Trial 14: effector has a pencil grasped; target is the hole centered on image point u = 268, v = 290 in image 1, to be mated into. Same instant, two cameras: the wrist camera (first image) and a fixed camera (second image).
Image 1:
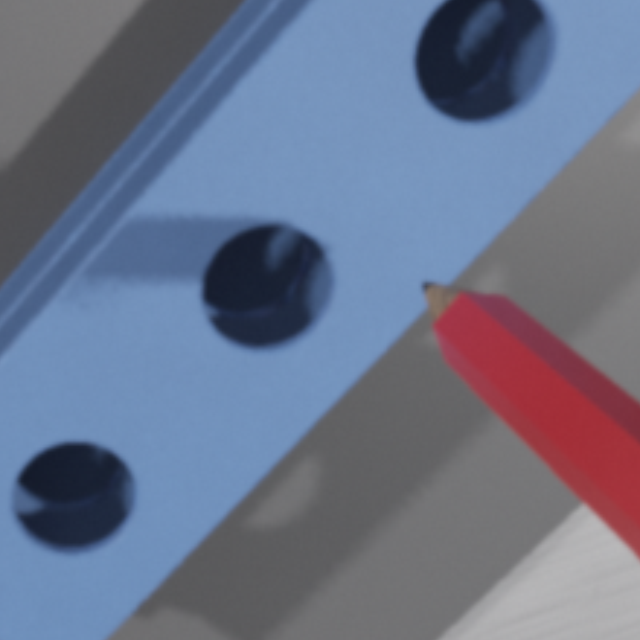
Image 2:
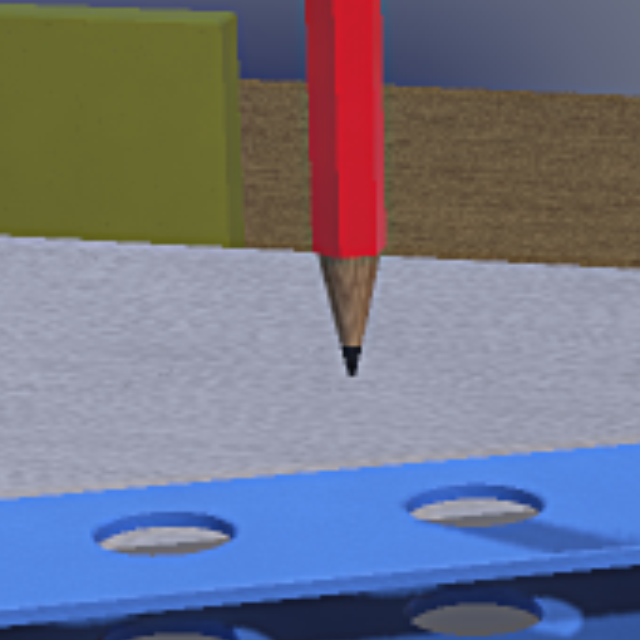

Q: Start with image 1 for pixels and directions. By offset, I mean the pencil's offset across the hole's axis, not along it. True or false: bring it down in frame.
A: True

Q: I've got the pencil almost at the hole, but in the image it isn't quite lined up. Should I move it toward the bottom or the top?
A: bottom

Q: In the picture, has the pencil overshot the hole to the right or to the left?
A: It has overshot to the right.
